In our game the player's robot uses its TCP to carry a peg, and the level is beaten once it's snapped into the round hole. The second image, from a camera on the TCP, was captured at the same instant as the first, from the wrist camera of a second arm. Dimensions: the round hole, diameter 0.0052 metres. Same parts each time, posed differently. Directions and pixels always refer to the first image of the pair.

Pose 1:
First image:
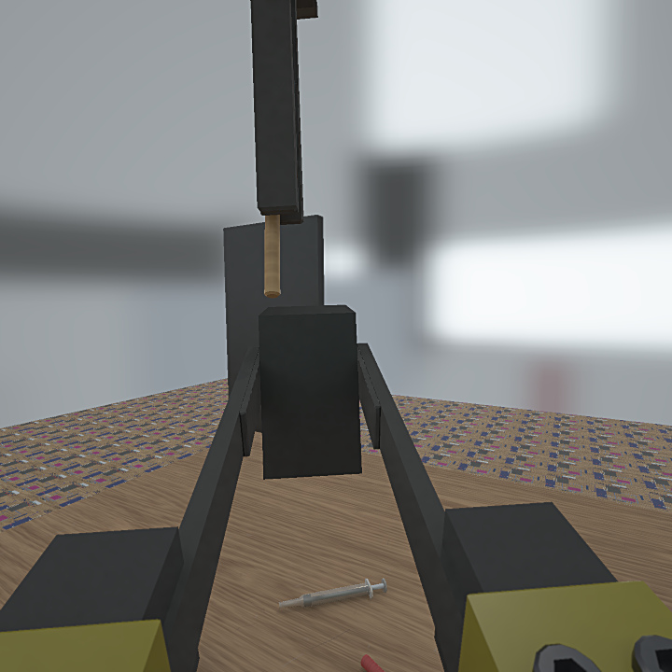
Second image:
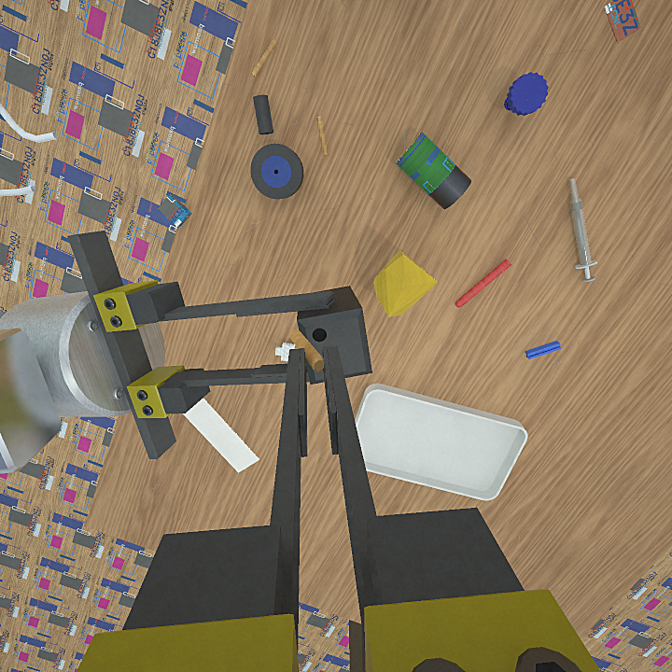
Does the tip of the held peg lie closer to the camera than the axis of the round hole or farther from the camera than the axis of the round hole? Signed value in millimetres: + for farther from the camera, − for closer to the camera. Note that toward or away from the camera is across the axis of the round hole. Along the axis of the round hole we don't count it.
-8.2

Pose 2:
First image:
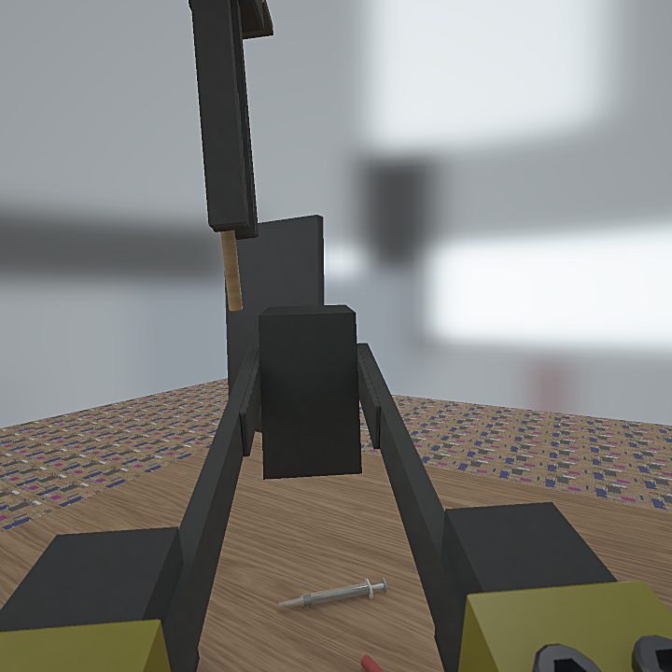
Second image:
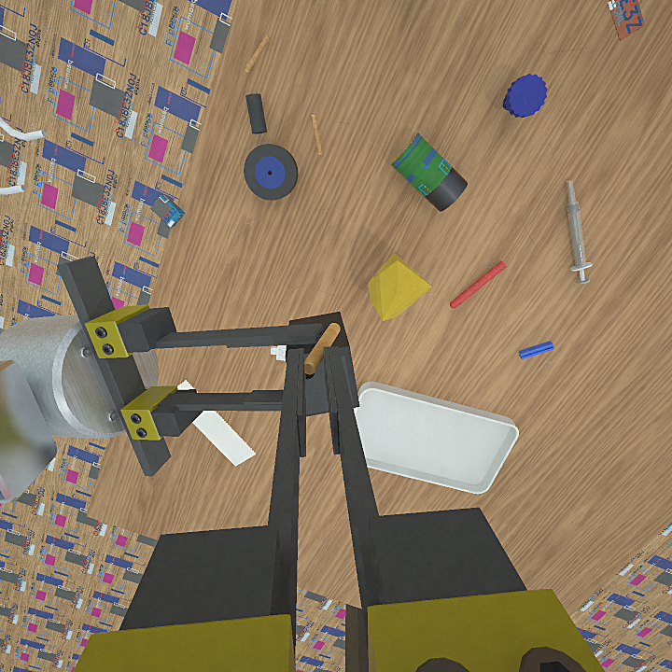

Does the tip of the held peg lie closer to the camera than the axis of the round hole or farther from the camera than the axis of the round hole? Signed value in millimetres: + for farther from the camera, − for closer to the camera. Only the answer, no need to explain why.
14.6

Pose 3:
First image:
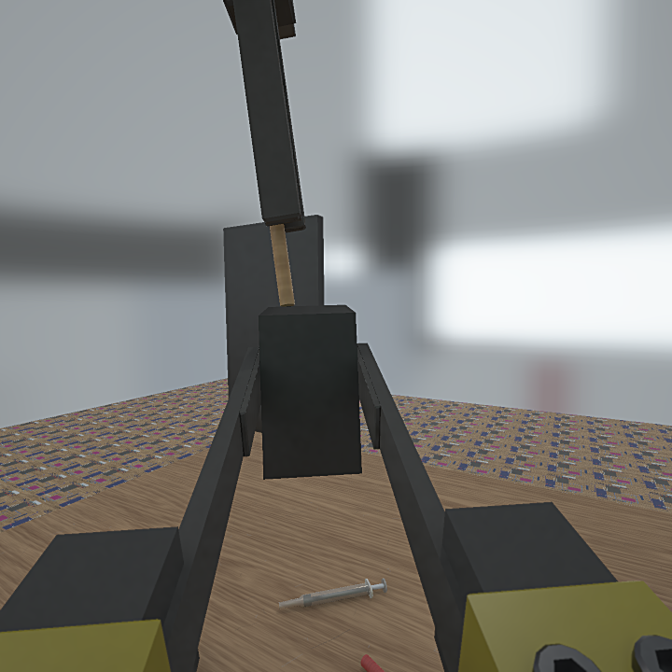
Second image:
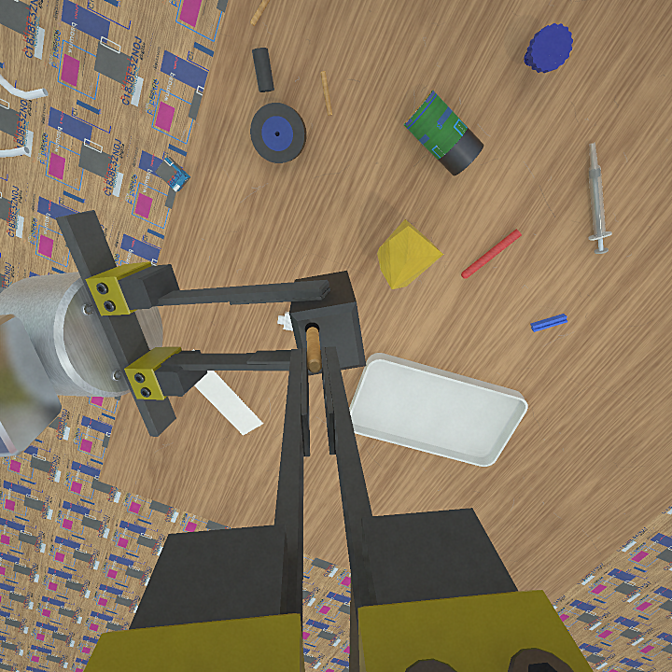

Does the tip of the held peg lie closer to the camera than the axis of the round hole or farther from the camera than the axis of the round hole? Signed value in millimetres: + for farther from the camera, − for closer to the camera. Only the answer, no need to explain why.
-0.1

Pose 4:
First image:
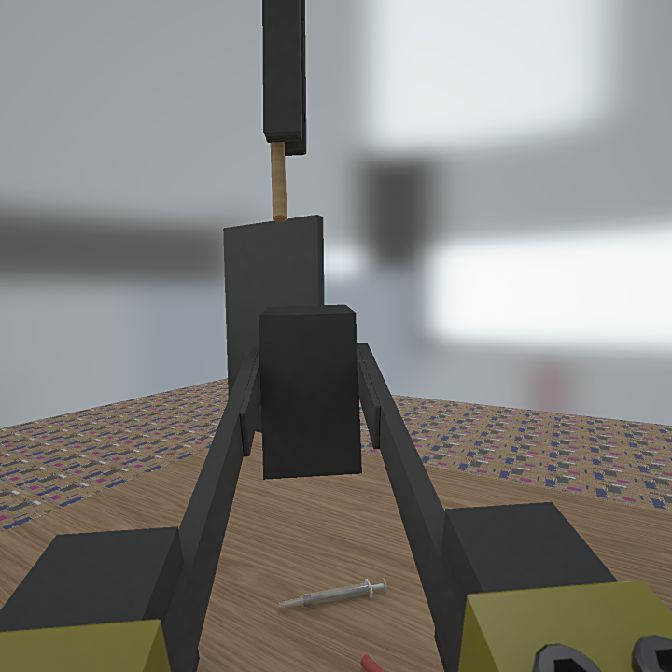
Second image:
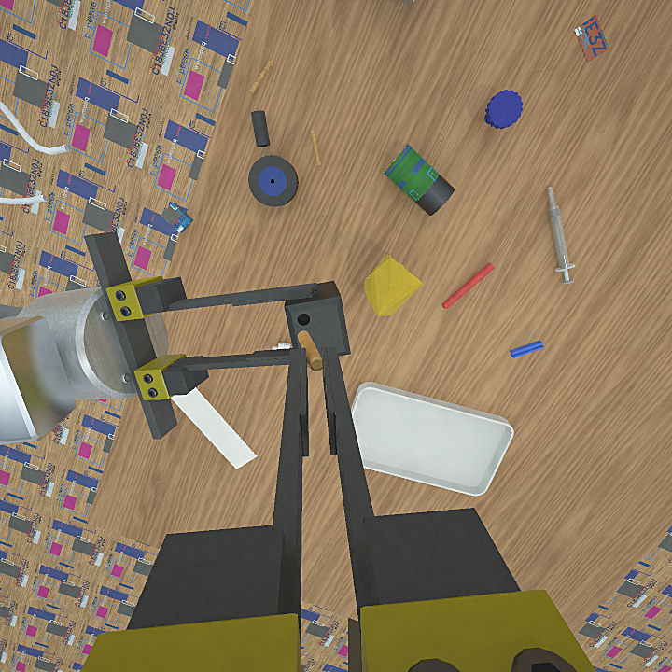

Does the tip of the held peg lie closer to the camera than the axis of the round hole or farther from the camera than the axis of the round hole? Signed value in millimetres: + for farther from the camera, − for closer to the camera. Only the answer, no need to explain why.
0.1

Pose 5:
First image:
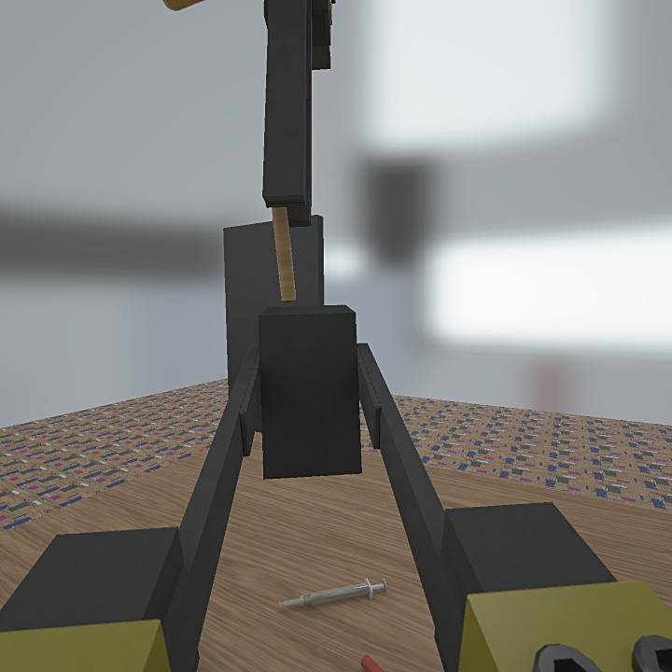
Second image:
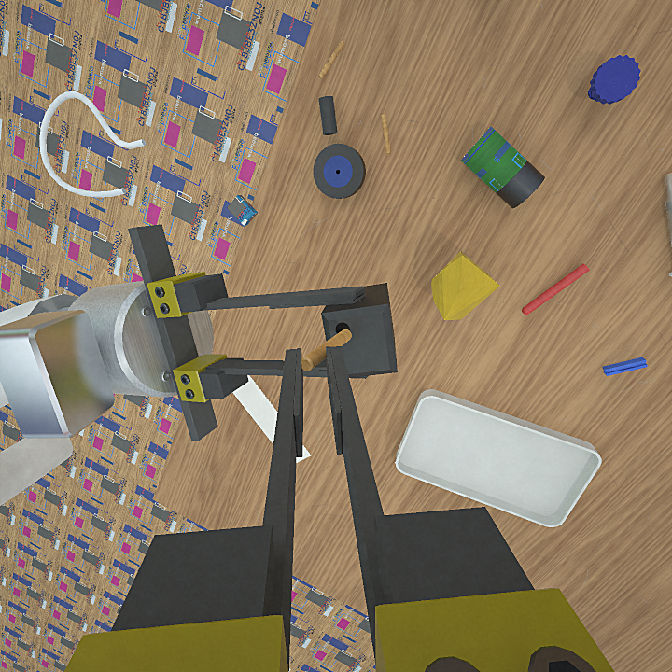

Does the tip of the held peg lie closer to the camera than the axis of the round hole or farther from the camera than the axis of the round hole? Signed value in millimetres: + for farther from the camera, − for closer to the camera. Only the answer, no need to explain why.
1.4

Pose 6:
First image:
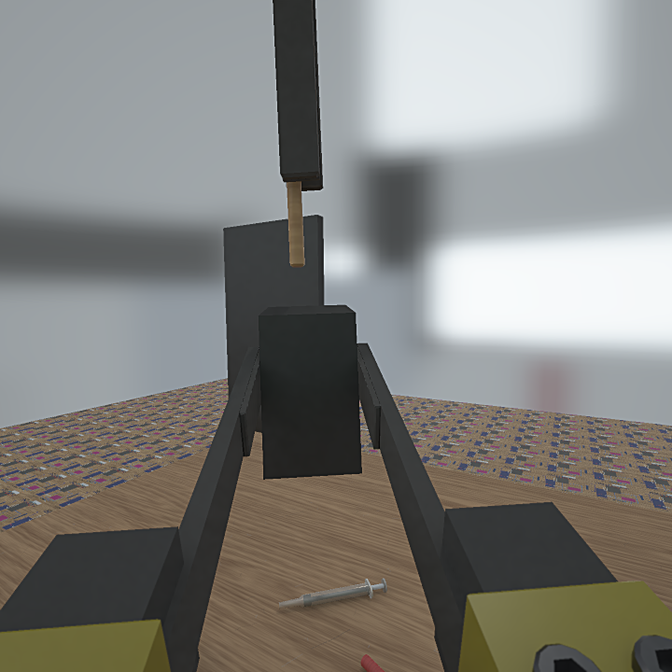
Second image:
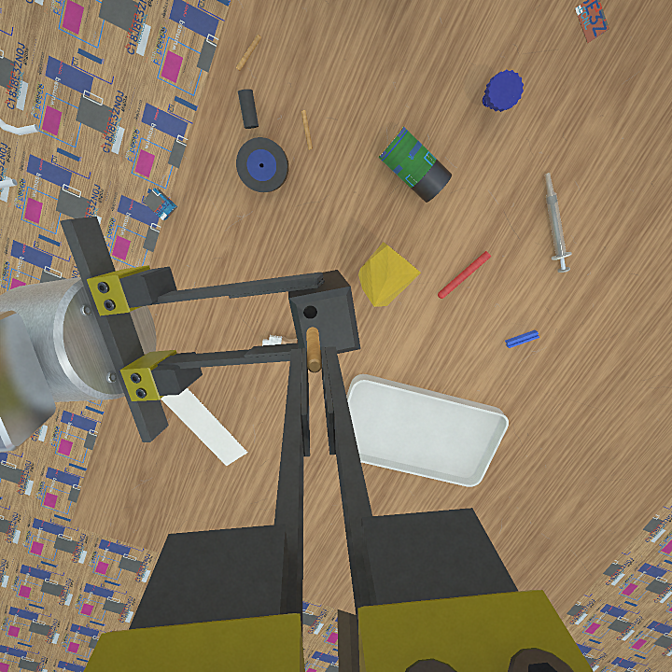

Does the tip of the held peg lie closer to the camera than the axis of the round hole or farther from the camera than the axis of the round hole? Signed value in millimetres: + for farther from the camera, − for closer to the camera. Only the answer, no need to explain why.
-0.8
